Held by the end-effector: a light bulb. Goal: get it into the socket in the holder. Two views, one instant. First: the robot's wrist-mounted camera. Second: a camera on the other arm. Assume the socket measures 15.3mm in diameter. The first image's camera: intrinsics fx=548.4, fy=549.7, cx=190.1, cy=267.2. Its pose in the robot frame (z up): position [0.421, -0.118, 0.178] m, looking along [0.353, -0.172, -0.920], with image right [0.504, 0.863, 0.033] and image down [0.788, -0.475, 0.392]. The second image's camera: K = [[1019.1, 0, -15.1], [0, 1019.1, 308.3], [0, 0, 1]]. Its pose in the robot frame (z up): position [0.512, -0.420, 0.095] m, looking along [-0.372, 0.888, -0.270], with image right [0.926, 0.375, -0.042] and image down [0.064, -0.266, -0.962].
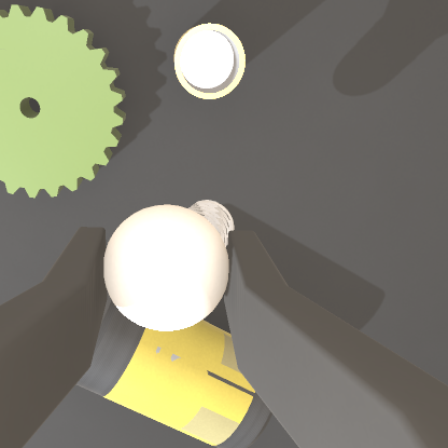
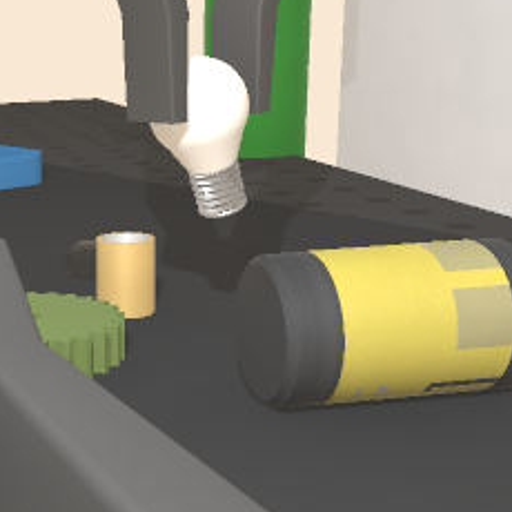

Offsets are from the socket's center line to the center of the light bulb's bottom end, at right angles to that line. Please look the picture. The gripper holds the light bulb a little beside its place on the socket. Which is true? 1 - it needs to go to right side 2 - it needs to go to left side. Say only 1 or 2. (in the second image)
2
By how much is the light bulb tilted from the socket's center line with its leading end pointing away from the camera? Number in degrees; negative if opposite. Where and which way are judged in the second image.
15.9
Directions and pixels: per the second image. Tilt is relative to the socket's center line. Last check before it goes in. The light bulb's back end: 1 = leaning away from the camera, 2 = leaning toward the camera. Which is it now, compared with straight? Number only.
2
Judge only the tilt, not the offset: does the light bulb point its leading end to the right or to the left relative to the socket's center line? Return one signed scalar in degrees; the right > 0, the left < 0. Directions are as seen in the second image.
14.2
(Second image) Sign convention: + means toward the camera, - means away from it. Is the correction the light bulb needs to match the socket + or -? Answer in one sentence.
The correction is -.
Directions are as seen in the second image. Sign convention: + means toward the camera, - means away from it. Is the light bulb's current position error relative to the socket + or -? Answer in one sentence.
The error is +.
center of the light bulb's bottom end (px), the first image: (209, 225)
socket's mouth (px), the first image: (209, 62)
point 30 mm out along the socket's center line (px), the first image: (219, 69)
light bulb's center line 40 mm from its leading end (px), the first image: (148, 286)
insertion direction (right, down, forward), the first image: [-0.03, -0.39, 0.92]
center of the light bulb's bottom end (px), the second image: (222, 206)
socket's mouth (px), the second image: (125, 238)
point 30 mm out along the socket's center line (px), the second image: (124, 142)
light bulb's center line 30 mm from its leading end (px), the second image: (198, 108)
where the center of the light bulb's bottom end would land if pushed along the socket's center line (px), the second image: (221, 256)
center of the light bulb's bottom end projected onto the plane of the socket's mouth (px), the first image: (206, 208)
